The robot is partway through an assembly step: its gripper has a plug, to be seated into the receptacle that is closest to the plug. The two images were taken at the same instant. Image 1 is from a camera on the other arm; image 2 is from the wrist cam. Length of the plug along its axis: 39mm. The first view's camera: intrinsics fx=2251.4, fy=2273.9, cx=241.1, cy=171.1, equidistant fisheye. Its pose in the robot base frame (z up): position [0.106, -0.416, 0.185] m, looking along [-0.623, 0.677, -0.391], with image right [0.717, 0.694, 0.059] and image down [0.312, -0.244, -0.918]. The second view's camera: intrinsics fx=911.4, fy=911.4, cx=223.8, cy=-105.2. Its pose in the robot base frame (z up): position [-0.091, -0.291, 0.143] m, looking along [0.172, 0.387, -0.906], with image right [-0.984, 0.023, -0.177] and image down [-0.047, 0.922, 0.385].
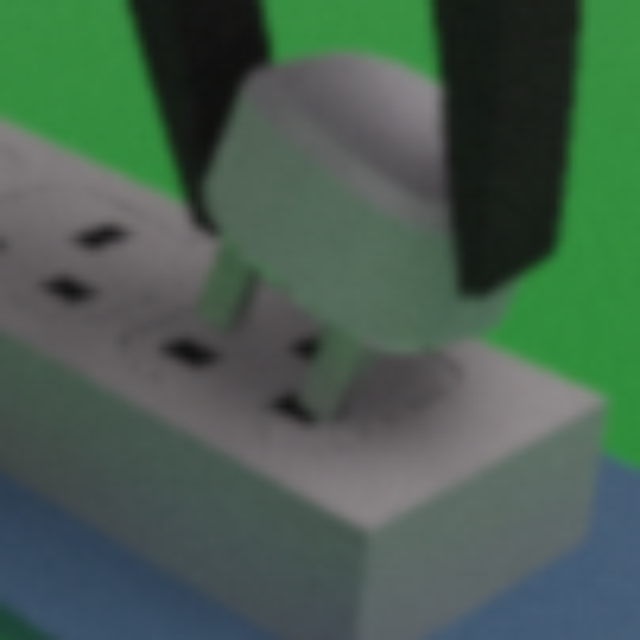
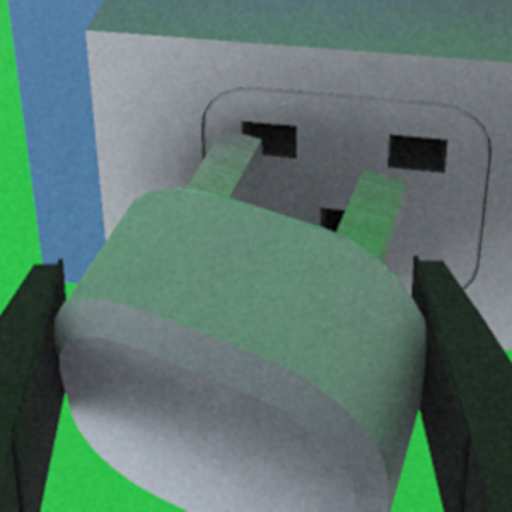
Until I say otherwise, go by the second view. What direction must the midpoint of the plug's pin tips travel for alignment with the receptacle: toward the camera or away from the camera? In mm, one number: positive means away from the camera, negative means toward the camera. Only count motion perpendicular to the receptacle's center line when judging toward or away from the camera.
-0.3

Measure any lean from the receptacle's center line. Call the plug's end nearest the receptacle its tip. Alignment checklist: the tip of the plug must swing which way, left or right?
left

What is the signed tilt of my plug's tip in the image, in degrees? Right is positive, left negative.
14.3°

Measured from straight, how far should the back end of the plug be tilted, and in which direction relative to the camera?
8.9°, toward the camera

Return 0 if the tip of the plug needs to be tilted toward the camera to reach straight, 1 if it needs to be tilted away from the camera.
1

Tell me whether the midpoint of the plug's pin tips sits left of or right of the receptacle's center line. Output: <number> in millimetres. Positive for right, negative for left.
-3.9

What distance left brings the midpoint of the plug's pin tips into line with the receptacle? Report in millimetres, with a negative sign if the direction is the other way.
-3.9
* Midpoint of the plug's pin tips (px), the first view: (310, 354)
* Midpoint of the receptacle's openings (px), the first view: (289, 360)
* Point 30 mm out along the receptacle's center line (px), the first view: (303, 171)
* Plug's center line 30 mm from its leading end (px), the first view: (385, 182)
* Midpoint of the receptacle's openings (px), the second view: (340, 197)
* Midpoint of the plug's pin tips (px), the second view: (313, 206)
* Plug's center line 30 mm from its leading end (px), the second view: (232, 382)
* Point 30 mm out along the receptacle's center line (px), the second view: (325, 363)
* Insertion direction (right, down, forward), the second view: [0.18, -0.38, 0.91]
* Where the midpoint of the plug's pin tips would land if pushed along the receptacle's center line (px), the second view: (314, 194)
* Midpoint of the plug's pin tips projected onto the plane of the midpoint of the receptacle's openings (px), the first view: (309, 370)

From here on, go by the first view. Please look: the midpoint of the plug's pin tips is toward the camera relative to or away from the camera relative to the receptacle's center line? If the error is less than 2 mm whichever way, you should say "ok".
Toward

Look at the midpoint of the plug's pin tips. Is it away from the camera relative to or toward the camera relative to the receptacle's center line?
Toward

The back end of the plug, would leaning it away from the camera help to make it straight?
Yes

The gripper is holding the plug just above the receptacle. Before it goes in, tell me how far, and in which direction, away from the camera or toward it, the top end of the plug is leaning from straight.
3.9 degrees, toward the camera
